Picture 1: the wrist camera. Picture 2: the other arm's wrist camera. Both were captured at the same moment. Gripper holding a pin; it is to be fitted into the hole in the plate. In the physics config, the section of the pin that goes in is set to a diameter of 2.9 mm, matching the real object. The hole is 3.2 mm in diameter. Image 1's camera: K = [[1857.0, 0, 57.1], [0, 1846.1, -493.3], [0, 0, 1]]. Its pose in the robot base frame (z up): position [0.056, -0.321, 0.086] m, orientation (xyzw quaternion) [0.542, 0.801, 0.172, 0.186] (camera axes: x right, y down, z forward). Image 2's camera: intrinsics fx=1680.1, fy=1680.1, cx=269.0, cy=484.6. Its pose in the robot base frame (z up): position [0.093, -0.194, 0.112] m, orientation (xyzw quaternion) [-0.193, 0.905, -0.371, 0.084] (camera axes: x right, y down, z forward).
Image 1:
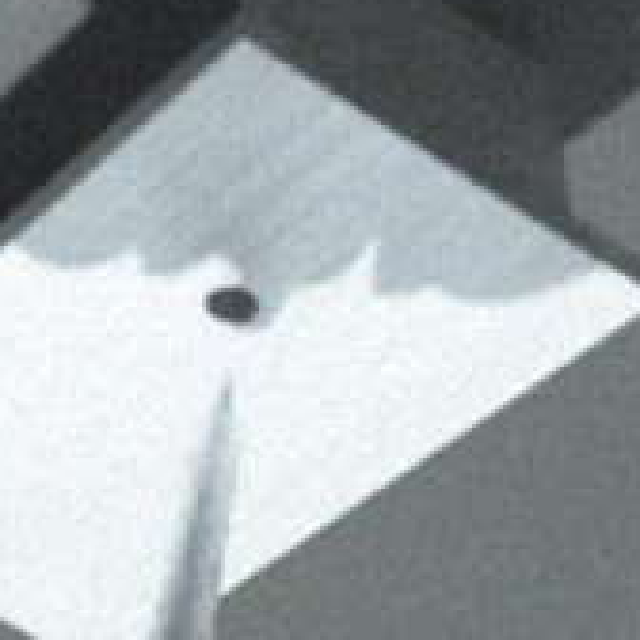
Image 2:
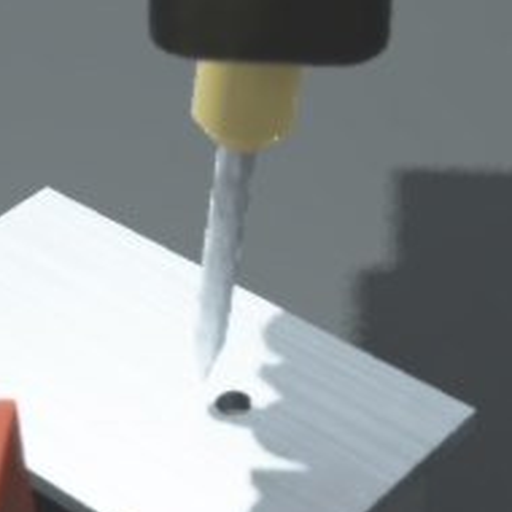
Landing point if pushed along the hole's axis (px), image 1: (231, 335)
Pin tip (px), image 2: (202, 381)
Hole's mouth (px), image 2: (233, 402)
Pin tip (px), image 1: (230, 371)

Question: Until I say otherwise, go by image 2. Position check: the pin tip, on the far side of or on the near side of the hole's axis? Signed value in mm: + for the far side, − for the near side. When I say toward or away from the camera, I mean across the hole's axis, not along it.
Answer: 0.2
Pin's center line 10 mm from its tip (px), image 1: (201, 520)
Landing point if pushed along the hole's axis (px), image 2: (203, 402)

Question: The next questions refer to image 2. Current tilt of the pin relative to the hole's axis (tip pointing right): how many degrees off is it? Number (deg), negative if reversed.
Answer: -9

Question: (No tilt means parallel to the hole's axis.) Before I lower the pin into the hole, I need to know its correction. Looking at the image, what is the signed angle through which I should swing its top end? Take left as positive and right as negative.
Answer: 9°
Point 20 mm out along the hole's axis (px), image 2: (227, 208)
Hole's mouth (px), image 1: (231, 305)
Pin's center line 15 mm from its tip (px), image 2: (225, 226)

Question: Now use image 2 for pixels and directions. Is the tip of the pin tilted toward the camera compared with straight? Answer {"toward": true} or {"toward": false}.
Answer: {"toward": true}

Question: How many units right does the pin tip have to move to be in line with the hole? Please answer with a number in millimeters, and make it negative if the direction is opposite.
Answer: 2.5

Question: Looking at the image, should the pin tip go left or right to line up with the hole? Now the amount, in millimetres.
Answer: 2.5 mm right
